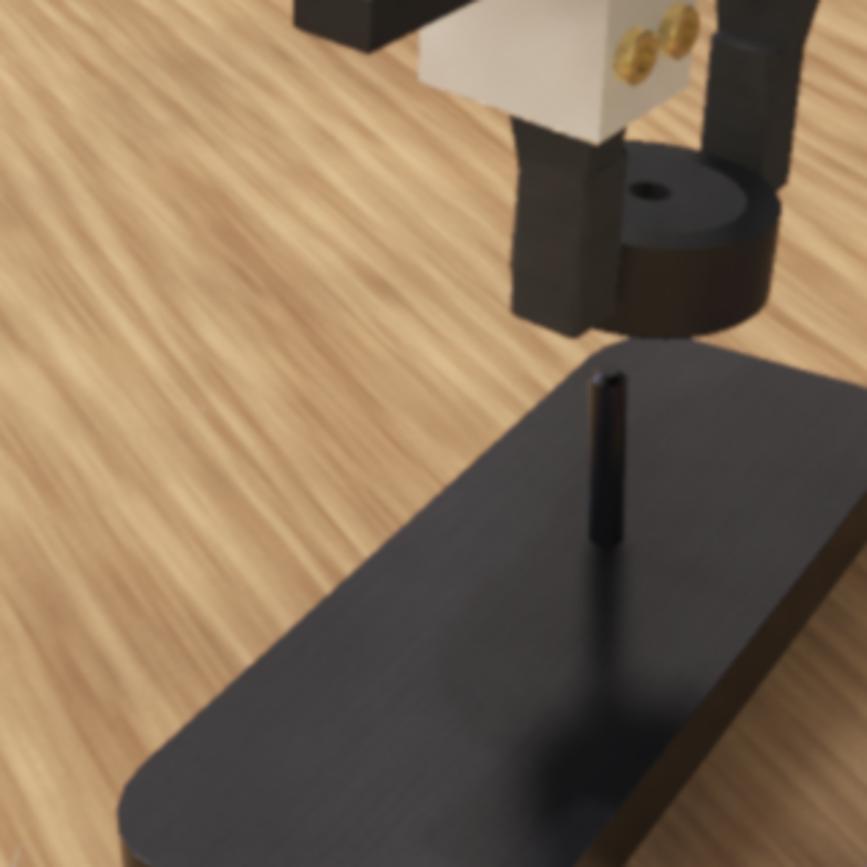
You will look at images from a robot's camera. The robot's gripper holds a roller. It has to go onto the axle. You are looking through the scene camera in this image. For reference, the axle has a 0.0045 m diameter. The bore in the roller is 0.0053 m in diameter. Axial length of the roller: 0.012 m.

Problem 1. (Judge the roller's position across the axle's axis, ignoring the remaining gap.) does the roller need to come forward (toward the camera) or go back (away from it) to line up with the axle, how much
forward, 1.5 mm
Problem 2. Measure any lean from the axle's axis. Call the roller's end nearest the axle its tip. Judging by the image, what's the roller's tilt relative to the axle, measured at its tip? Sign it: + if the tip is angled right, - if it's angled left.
-5.0°
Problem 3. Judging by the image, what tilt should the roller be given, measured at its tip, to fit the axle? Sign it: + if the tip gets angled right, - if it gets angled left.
5.0°
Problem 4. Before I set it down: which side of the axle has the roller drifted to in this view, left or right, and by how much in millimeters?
Right, 3.4 millimeters
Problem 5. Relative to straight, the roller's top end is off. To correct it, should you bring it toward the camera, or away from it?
toward
